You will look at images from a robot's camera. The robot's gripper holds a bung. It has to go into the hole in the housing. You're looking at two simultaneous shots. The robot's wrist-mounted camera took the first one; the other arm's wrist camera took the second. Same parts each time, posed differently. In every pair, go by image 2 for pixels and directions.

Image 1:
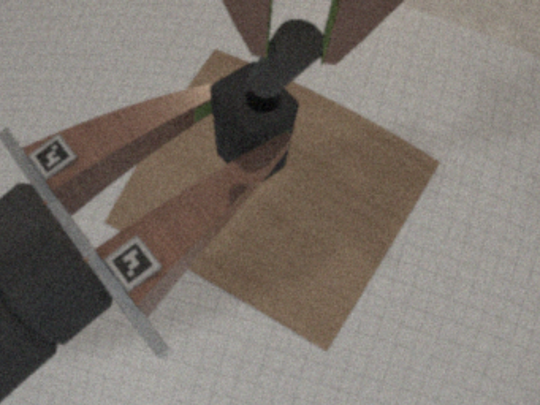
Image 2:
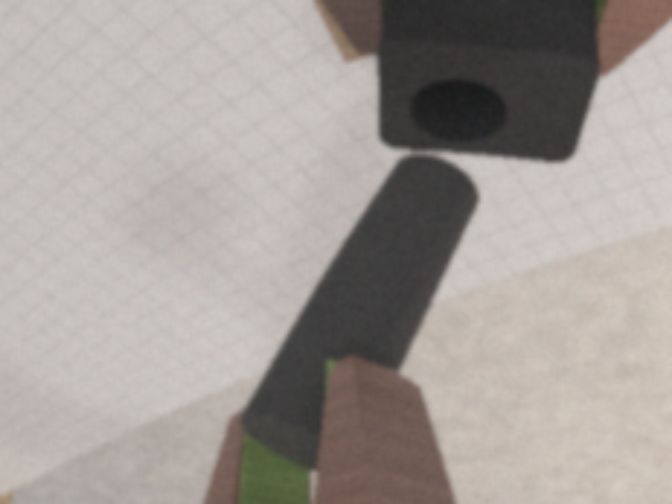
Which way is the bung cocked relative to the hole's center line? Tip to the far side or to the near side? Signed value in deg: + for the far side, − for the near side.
2

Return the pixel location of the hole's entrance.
(458, 111)

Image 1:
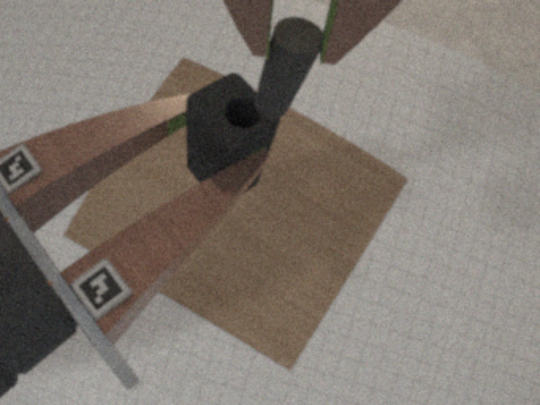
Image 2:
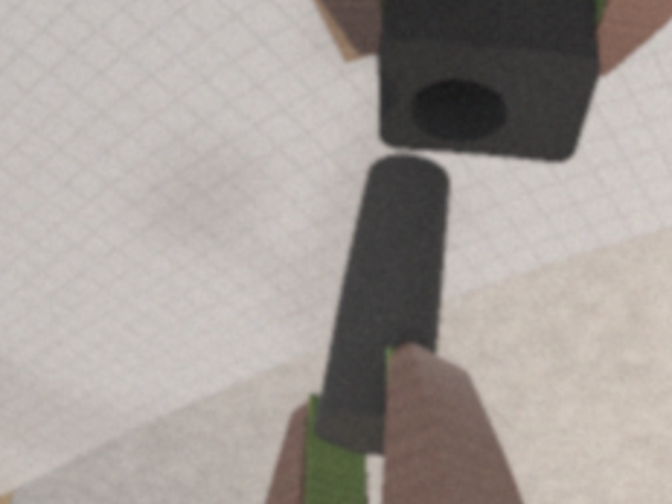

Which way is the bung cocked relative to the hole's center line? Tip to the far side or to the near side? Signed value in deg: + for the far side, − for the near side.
1

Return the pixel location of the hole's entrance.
(458, 111)

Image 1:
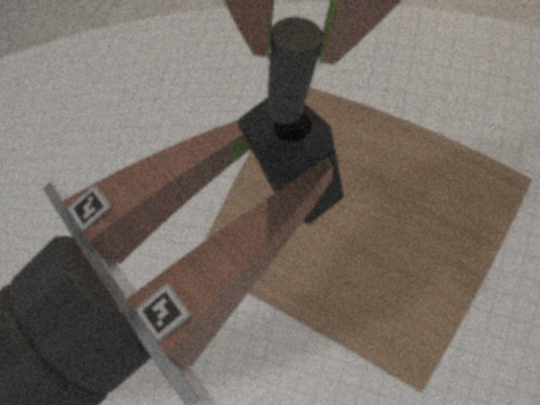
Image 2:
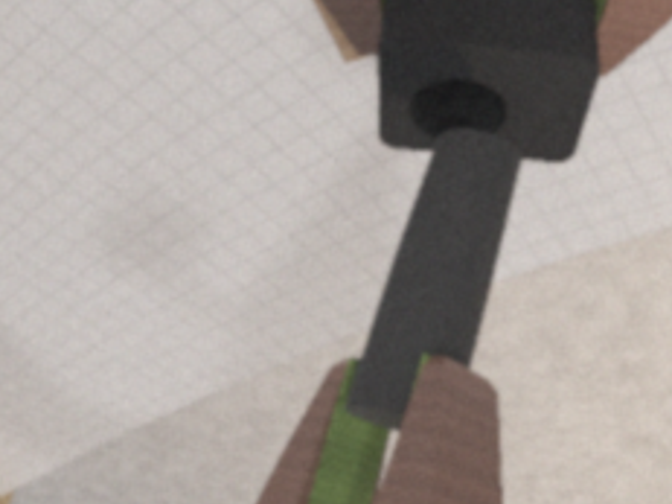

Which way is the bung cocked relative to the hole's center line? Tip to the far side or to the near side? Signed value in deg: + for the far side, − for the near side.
-11

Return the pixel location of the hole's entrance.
(458, 111)

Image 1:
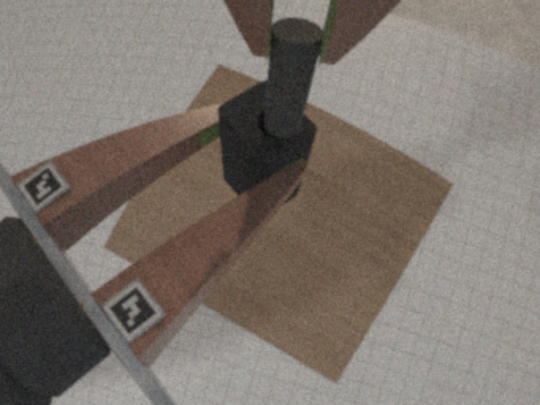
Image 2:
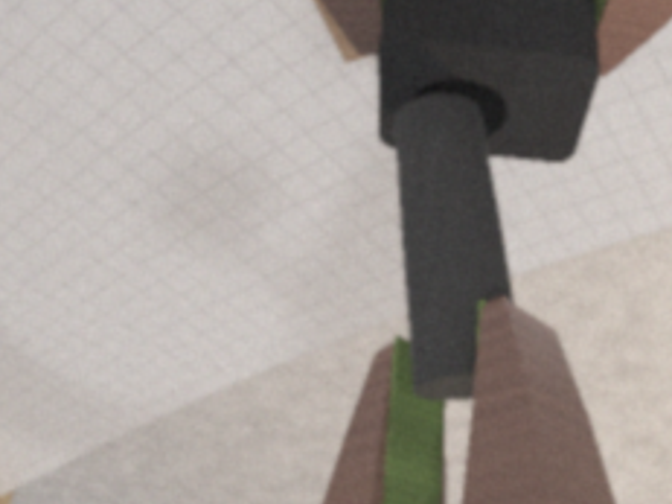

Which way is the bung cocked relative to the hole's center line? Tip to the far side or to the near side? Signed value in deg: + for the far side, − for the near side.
-10

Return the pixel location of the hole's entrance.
(458, 111)

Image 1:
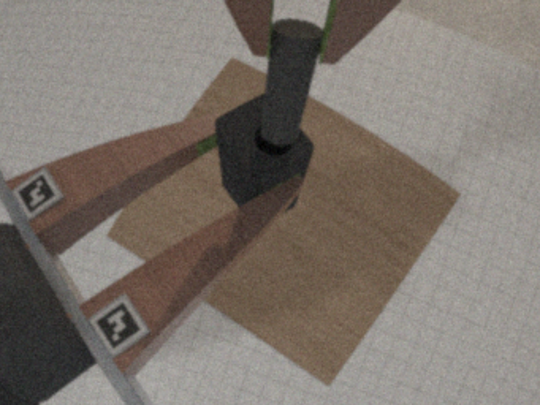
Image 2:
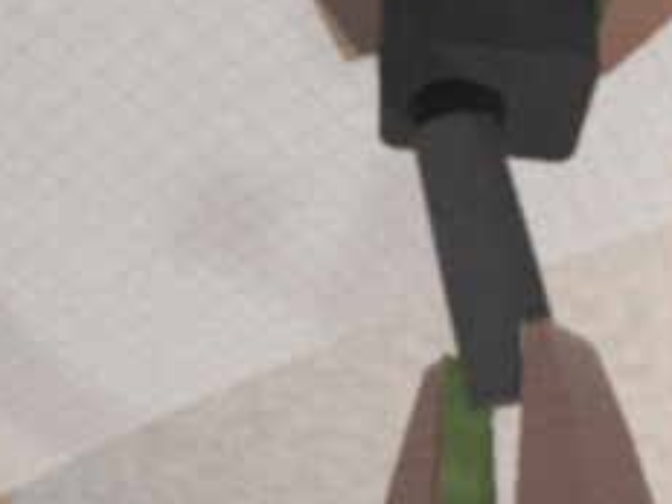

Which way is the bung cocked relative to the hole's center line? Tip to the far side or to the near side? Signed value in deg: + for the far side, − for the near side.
-17

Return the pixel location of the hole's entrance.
(458, 111)

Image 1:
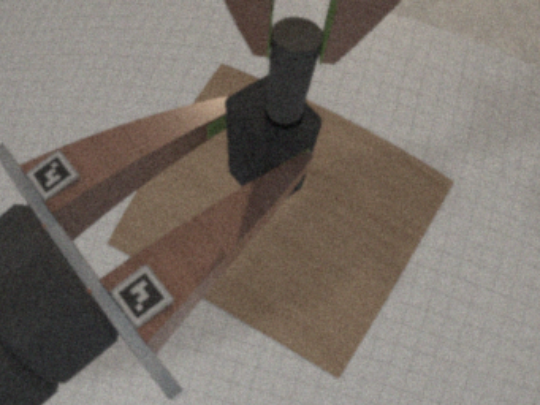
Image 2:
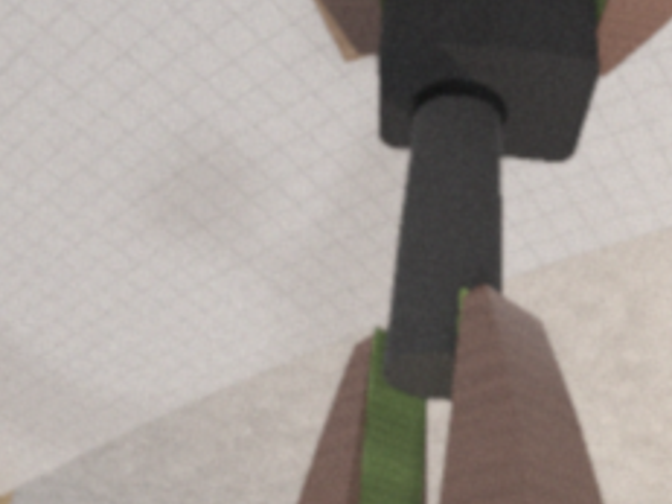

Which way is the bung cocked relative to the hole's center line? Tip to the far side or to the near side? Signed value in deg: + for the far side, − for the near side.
0

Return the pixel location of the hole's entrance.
(458, 111)
